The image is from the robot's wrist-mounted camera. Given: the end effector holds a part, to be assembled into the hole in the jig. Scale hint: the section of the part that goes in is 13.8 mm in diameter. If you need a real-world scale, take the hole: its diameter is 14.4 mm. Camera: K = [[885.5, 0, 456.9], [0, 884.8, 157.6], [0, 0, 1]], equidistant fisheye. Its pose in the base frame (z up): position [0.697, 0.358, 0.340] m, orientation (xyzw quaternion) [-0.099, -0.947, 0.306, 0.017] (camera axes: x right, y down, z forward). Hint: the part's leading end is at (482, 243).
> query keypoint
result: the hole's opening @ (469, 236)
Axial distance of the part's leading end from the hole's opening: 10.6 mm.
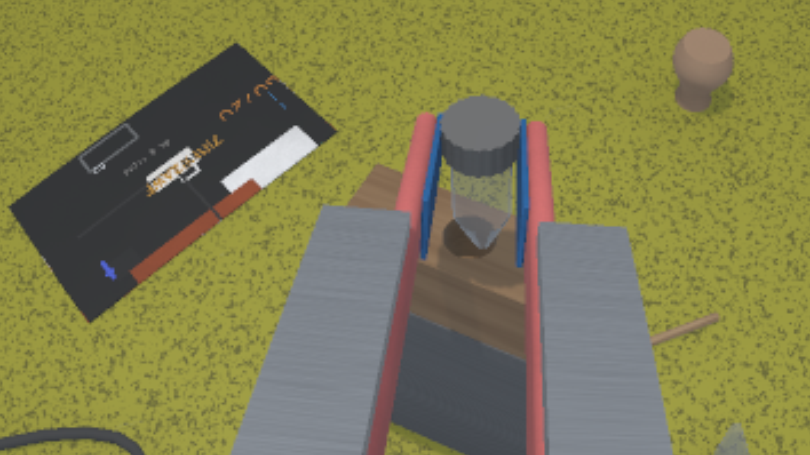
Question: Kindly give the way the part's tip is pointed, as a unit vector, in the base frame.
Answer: [0.02, 0.14, -0.99]

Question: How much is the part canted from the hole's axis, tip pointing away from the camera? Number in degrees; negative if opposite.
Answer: -1

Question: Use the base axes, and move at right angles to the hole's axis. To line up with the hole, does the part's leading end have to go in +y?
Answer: no

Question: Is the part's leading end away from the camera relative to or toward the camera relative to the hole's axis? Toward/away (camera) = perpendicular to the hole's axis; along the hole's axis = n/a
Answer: toward

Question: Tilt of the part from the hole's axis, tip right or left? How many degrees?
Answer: 4 deg right

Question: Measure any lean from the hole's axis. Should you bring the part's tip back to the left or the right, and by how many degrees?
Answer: The left, 4°

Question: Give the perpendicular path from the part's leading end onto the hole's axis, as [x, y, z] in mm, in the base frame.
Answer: [0.5, -10.4, -1.1]

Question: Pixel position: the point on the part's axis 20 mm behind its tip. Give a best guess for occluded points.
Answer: (481, 188)

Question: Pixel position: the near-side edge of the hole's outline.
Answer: (467, 258)

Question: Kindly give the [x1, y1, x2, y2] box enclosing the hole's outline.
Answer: [442, 215, 497, 258]

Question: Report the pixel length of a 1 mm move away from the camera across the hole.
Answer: 3.0

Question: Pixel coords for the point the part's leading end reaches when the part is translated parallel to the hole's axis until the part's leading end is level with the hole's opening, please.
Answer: (480, 268)
